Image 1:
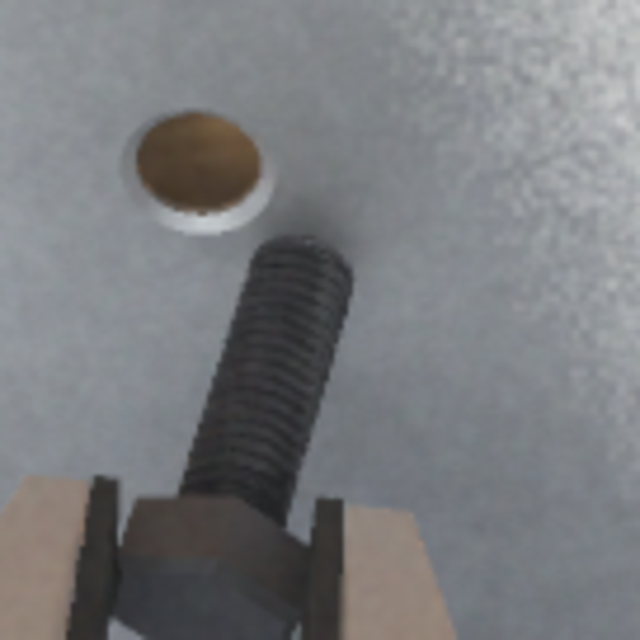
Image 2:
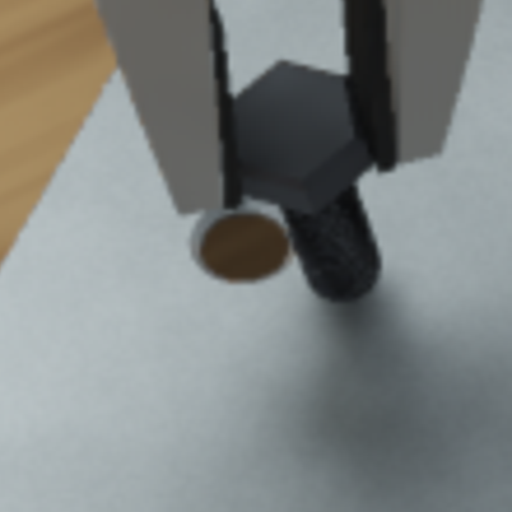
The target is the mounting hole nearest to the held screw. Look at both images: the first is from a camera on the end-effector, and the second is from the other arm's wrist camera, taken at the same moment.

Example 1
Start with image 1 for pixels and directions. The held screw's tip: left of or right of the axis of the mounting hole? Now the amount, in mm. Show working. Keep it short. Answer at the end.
Tip at (304, 269), mounting hole at (197, 173)
Gap along the axis ≈ 1.0 mm
Pushed straight in, it lands at (304, 260)
Its miss has a component of 114.5 px right
Scale that way ≈ 13.73 px/mm
Offset = 114.5 / 13.73 = 8.3 mm
Answer: 8.3 mm right
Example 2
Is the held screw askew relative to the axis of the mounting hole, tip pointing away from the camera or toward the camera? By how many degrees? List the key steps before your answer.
Tip at (304, 269)
30 mm back along its center line: (200, 610)
If it were straight, that would be at (285, 580)
The difference has a component of 48.8 px away from the camera
At about 9.96 px/mm, that's 48.8 / 9.96 = 4.9 mm
Its rear end leans asin(4.9 / 30) = 9° that way, so its tip points toward the camera
Answer: 9 degrees toward
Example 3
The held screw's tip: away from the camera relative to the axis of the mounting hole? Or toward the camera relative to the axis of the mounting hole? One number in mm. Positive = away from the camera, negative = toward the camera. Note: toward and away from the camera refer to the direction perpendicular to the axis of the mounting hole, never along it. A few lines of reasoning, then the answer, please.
Image 1: tip at (304, 269), mounting hole at (197, 173)
Image 2: tip at (343, 268), mounting hole at (244, 240)
Let g be the gap along the axis, d the offset away from image 1's camera, and s the offset to the right in image 1
s ≈ 8.3 mm
In image 1 it looks 6.0 mm out along the axis: 0.62 g + 0.78 d - 0.04 s = 6.0
In image 2 it looks -3.6 mm out along the axis: 0.63 g - 0.76 d + 0.15 s = -3.6
Solving: g = 1.1 mm, d = 7.3 mm
Answer: 7.3
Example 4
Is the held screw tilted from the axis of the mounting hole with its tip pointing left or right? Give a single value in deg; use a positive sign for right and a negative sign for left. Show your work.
Tip at (304, 269)
30 mm back along its center line: (200, 610)
If it were straight, that would be at (285, 580)
The difference has a component of 80.8 px left
At about 15.6 px/mm, that's 80.8 / 15.6 = 5.2 mm
Its rear end leans asin(5.2 / 30) = 10° that way, so its tip points right
Answer: 10
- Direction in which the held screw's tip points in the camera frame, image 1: [0.25, -0.79, 0.56]
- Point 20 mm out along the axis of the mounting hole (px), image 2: (232, 110)
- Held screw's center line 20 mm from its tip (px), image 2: (310, 175)
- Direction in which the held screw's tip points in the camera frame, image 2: [0.19, 0.52, 0.83]
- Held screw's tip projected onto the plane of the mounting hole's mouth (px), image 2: (343, 275)
